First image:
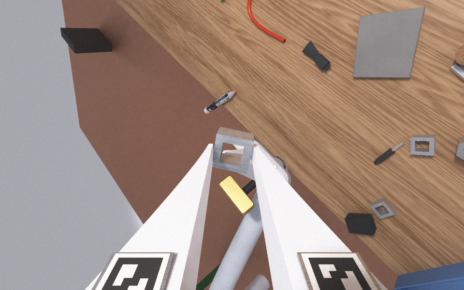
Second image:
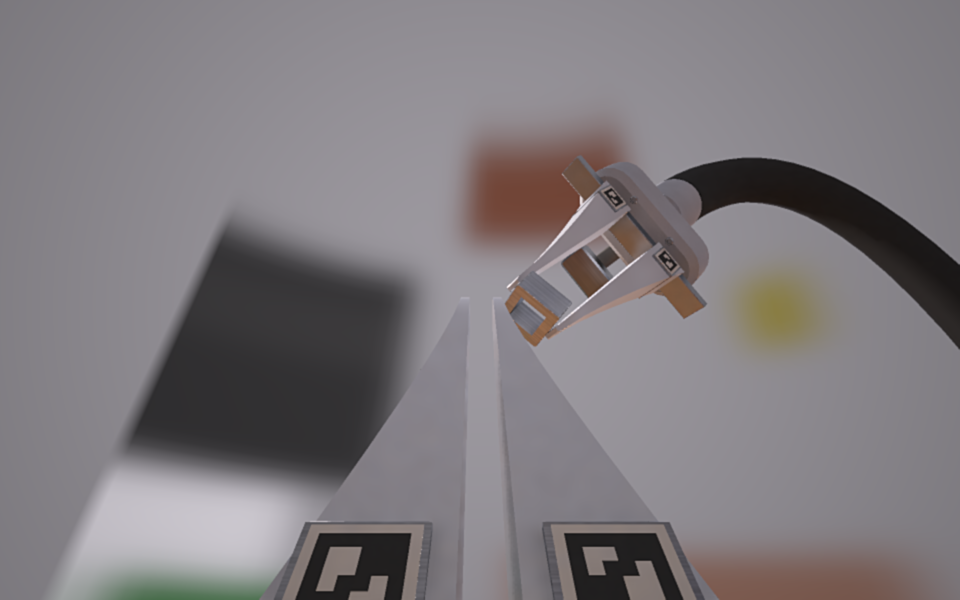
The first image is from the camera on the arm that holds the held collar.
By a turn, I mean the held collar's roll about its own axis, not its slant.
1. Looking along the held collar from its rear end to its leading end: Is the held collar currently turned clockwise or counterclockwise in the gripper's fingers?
Clockwise

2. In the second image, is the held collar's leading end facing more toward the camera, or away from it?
Toward
